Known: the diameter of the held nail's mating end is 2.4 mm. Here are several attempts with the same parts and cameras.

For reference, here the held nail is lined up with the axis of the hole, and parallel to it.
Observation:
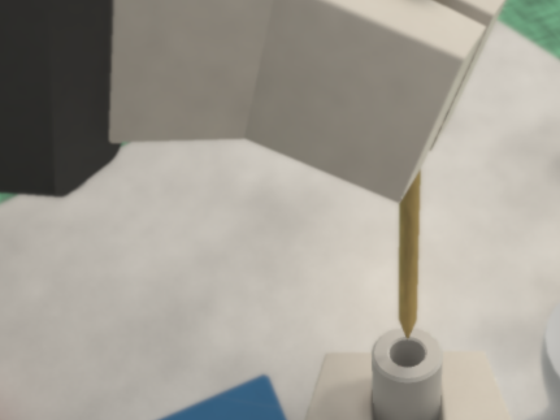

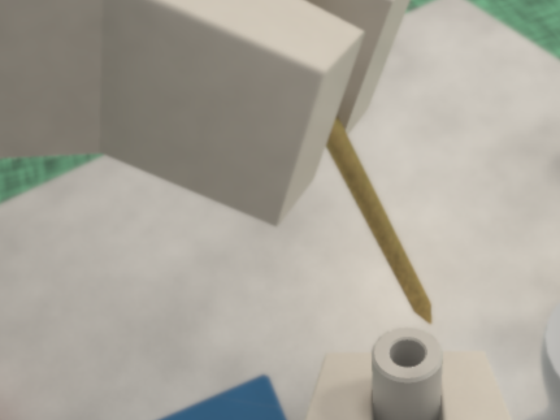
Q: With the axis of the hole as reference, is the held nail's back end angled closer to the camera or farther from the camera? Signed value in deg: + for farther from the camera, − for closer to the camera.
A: -7
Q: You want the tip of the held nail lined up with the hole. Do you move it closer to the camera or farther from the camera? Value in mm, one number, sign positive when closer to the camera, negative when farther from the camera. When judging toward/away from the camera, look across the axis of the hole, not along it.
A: -0.8
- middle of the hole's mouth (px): (407,351)
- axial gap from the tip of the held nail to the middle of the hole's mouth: 6.3 mm

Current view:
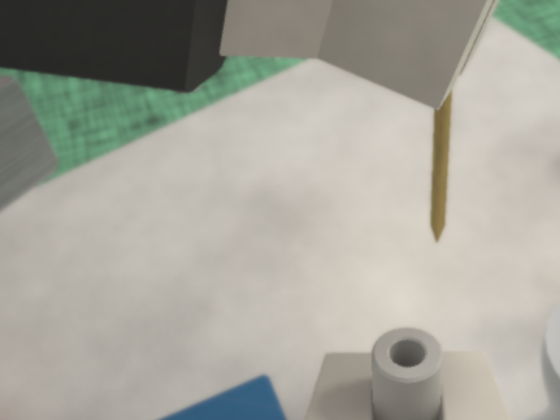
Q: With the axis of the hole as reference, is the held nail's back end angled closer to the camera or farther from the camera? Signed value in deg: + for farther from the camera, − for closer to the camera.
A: -1
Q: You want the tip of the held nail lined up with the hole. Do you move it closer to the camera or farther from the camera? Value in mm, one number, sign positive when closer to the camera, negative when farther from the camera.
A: 20.9
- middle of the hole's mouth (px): (407,351)
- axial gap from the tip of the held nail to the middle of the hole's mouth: 1.5 mm

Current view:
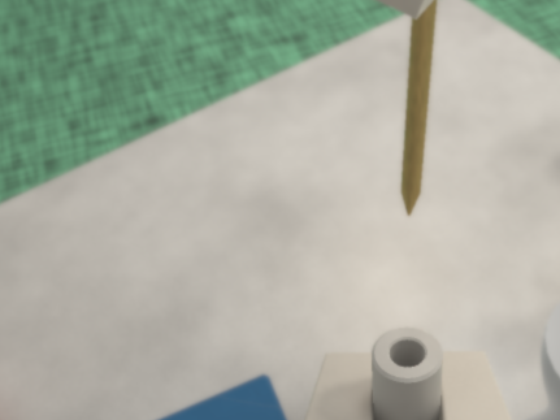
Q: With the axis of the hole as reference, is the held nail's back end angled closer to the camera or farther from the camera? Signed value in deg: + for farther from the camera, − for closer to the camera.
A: -1
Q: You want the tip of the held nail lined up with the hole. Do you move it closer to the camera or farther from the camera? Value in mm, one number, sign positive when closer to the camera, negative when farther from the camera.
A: 4.4
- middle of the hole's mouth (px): (407,351)
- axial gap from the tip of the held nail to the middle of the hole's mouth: 19.2 mm

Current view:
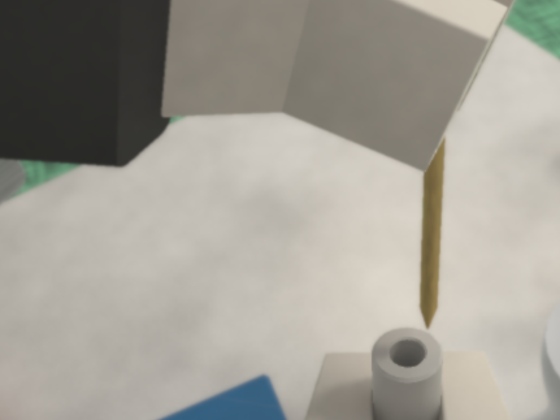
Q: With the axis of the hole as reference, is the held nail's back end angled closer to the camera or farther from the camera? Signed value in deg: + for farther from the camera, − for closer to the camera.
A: 8
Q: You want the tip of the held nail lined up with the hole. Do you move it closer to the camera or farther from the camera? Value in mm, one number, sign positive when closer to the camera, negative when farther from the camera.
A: 1.7
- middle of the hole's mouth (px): (407,351)
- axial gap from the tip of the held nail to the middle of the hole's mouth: 2.7 mm

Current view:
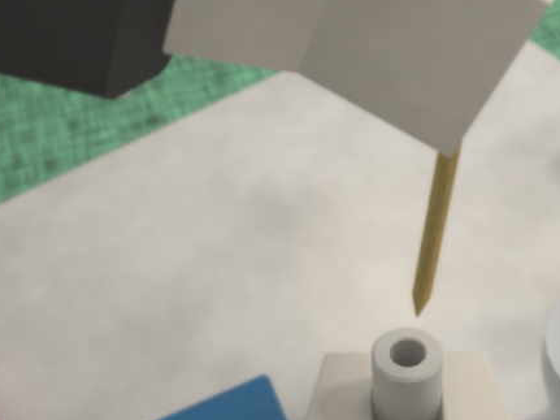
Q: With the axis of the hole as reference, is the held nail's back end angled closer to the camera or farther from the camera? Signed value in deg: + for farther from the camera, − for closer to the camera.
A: 2
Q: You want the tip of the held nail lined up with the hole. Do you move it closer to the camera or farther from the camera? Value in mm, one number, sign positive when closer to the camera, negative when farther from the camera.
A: -0.4
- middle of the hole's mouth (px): (407,351)
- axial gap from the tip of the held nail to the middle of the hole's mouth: 7.1 mm
